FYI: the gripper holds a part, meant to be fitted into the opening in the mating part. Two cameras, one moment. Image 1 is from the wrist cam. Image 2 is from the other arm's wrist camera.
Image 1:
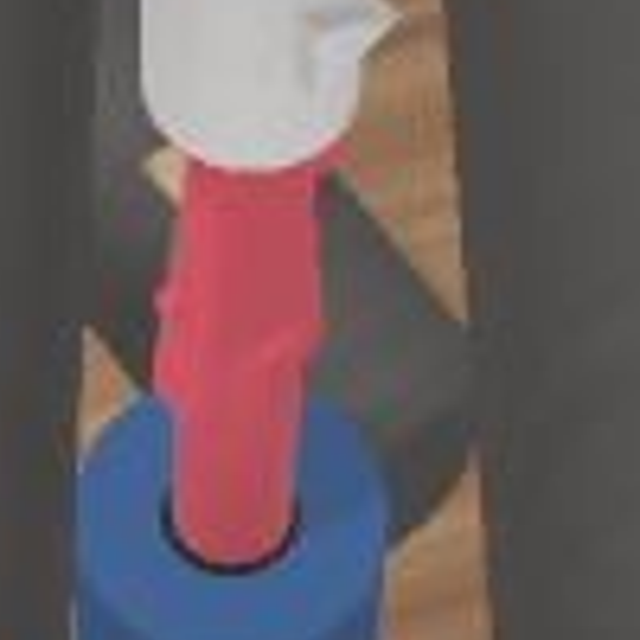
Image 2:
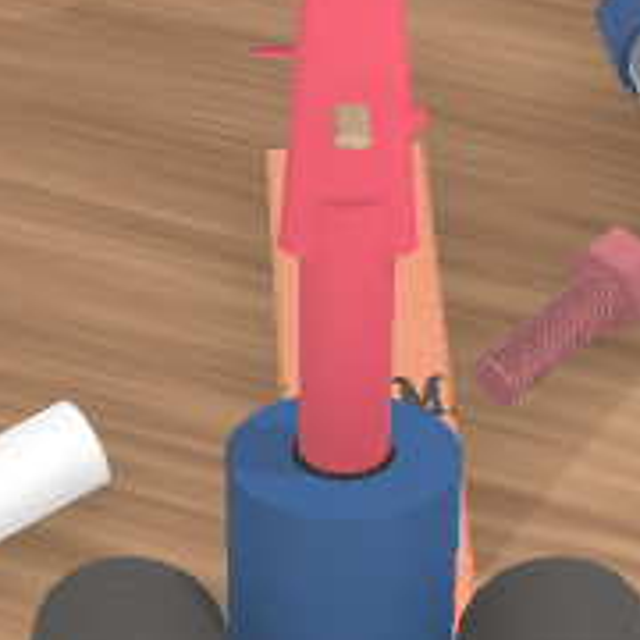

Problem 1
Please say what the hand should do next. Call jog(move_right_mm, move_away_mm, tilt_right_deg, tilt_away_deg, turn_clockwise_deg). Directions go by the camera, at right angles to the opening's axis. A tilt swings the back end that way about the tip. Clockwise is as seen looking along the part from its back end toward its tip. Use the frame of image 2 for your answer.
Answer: jog(0.0, 0.0, 0, 0, 0)
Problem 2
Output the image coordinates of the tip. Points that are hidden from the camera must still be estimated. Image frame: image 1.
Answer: [230, 511]
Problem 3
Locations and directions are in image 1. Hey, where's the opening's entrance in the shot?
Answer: [230, 513]
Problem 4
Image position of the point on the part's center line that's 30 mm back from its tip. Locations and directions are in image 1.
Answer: [250, 78]
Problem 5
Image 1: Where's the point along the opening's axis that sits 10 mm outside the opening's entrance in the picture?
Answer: [235, 381]
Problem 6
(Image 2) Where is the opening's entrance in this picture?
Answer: [343, 452]
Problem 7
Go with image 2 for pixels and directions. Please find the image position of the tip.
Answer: [343, 449]
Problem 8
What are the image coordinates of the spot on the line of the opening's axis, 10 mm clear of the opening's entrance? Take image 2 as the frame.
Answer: [346, 282]
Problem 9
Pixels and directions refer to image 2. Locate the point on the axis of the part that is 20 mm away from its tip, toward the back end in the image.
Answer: [350, 89]
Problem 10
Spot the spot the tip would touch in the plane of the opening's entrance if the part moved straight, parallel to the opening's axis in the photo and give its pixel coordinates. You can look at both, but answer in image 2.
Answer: [343, 452]
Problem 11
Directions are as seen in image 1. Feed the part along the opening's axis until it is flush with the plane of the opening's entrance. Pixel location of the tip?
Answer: [230, 514]
